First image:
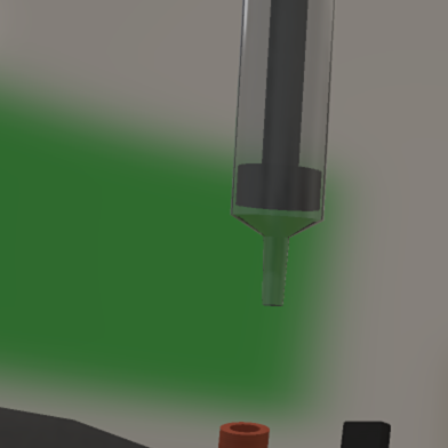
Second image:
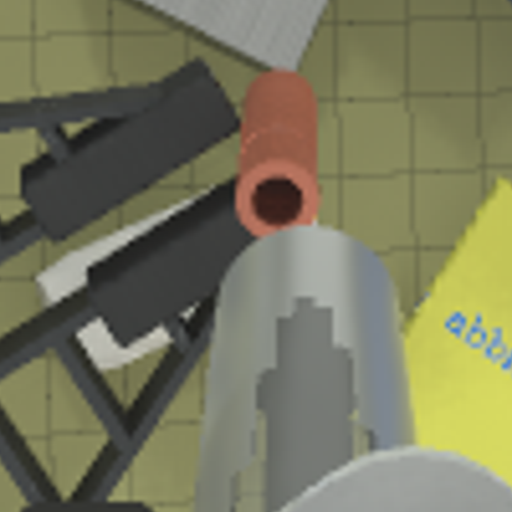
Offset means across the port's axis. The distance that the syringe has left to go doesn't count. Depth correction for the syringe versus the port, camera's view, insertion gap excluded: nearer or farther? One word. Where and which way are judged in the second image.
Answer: nearer
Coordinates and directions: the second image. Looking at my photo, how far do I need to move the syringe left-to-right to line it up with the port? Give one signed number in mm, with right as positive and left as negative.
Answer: -2.6 mm
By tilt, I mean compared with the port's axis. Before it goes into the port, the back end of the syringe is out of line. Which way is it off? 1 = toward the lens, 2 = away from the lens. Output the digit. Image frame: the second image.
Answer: 1
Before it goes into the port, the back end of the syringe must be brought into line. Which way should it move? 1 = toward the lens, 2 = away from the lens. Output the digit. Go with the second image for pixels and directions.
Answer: 2
